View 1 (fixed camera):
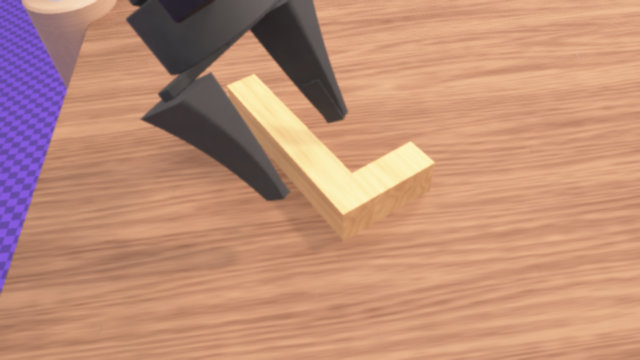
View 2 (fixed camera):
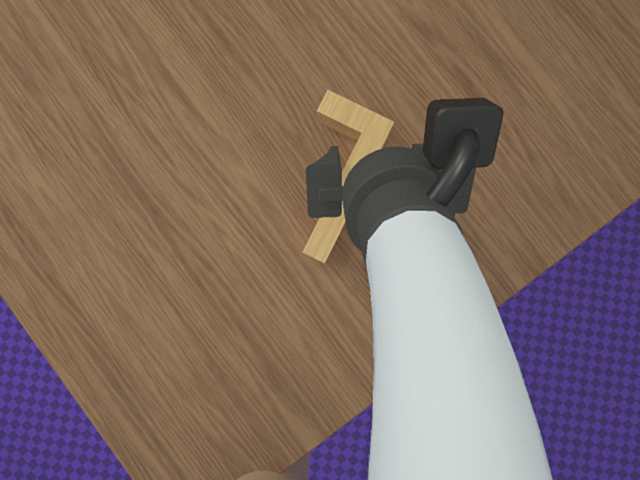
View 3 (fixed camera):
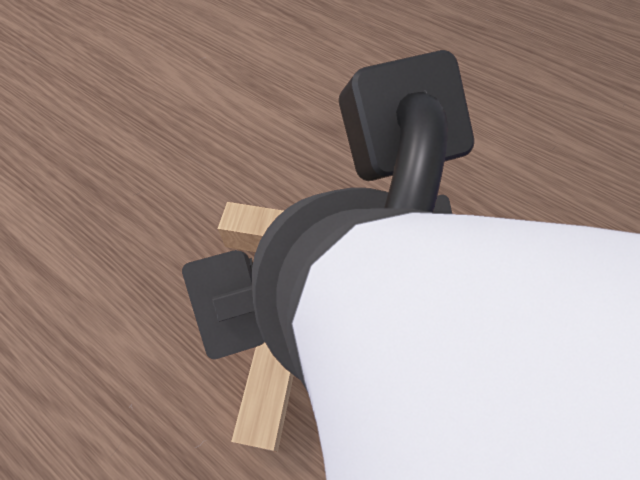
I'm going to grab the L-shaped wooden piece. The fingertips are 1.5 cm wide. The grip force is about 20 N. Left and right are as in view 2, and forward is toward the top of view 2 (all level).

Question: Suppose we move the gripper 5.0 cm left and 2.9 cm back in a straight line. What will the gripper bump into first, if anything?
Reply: Nothing
